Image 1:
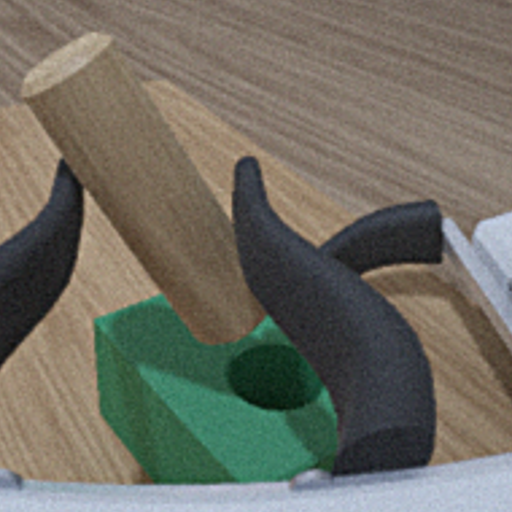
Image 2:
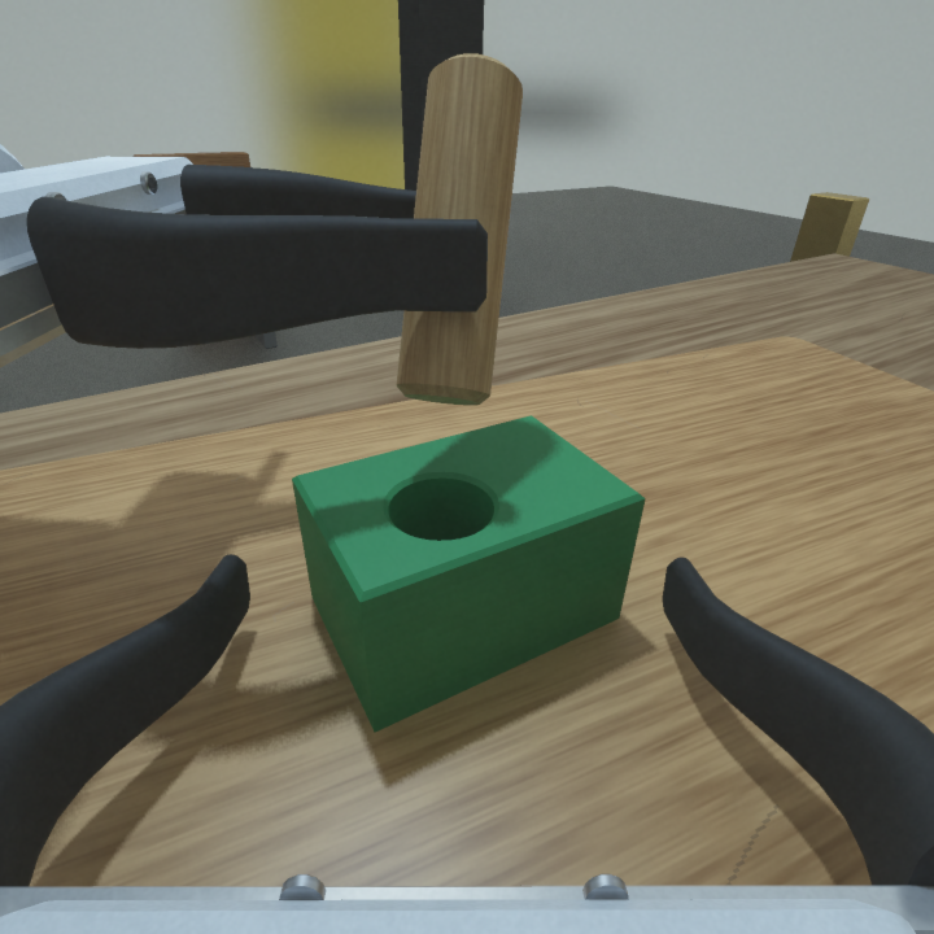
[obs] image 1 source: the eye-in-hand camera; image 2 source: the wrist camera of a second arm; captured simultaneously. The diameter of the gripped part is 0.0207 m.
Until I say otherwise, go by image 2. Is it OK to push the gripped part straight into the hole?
Not yet. Tilt the gripped part's top 6° left and 31° toward the camera, pivoting on its tip. Shift the gripped part 11 mm toward the camera. Then slide it straight in.
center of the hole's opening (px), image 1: (277, 372)
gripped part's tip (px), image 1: (237, 315)
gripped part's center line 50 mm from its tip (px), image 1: (115, 139)
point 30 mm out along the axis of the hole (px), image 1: (290, 277)
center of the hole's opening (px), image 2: (441, 503)
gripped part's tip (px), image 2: (442, 400)
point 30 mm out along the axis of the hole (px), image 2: (440, 378)
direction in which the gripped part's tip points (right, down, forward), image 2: [-0.11, 0.99, 0.02]
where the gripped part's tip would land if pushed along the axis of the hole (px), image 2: (443, 475)
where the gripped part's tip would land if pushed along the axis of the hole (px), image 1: (231, 376)
